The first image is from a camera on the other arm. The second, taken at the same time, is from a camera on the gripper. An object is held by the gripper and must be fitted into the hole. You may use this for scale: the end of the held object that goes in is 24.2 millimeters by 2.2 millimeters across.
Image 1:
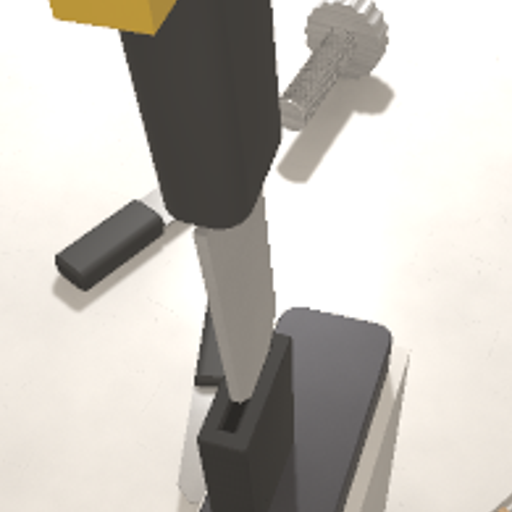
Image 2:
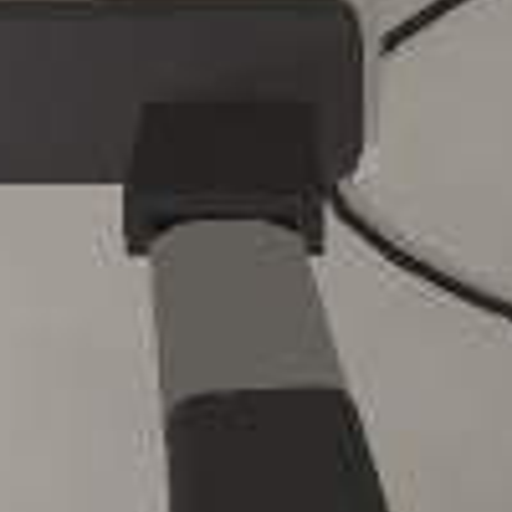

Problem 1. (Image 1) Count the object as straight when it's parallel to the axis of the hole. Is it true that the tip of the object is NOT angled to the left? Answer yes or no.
yes

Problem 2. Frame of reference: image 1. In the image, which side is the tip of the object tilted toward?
Right

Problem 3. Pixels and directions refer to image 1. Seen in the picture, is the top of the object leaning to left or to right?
left

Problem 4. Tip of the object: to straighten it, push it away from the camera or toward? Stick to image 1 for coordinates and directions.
Toward

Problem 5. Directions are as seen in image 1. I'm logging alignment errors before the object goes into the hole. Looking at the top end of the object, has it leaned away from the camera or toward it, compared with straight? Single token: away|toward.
toward

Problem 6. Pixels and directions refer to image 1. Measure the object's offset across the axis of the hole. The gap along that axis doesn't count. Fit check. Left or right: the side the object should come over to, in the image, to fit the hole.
Left

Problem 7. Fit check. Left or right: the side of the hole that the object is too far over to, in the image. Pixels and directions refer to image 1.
Right

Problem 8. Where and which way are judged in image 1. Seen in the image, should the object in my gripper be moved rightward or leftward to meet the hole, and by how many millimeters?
Leftward, 2.9 mm
